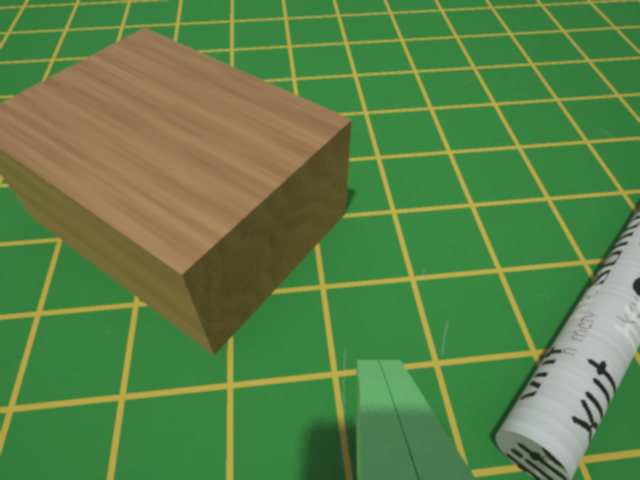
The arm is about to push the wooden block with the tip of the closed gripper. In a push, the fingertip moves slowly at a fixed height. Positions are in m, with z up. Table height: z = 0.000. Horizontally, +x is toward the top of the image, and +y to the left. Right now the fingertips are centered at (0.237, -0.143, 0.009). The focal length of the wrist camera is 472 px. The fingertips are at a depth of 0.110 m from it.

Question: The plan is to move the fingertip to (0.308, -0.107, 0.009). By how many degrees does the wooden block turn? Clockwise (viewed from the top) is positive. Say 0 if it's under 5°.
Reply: -27

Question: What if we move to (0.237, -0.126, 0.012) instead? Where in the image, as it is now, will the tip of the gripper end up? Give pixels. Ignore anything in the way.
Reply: (300, 382)

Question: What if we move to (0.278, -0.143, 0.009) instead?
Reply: (366, 248)
